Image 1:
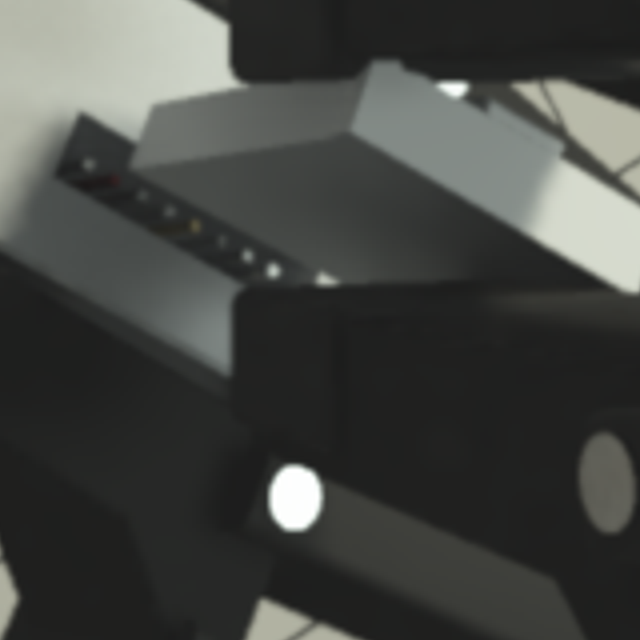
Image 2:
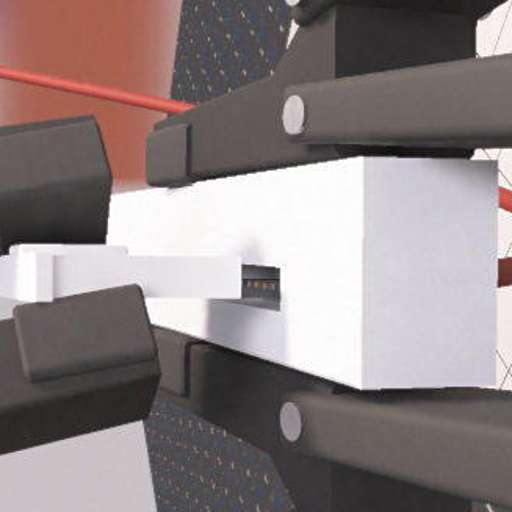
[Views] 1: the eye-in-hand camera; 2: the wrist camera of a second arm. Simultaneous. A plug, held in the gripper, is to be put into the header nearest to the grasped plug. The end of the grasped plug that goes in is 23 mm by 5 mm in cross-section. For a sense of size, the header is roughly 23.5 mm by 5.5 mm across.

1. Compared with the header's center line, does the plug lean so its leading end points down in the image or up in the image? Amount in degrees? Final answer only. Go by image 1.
1° up
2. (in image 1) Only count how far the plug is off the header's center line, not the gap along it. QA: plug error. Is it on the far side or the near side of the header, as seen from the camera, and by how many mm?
Far side, 2.0 mm
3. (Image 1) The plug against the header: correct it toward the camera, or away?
toward the camera
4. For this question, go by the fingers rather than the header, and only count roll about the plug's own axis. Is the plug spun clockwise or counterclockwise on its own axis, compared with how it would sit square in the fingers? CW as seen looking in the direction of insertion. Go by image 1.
clockwise
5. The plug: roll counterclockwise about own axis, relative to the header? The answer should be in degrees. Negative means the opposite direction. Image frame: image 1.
2
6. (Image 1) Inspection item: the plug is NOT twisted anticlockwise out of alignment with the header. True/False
False
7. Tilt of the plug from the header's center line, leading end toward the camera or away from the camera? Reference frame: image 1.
toward
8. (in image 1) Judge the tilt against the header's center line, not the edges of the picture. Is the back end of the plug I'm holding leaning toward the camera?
No.
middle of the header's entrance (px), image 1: [194, 216]
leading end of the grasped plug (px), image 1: [263, 206]
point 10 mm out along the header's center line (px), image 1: [272, 205]
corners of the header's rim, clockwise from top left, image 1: [79, 109], [327, 254], [303, 320], [52, 176]
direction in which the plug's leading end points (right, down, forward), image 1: [-0.47, 0.08, 0.88]
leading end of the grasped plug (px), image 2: [204, 276]
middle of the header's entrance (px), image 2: [242, 284]
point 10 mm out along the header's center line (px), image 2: [170, 284]
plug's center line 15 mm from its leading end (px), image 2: [93, 276]
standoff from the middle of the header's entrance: 0.60 cm
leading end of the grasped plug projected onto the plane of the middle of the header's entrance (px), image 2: [247, 276]
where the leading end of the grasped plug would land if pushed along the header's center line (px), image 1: [217, 213]
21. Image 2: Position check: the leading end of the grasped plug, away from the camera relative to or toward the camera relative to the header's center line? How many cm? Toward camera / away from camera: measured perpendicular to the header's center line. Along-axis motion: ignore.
0.17 cm toward
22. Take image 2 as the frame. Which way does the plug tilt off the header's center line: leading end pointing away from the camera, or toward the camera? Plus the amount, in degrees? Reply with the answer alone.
2° away
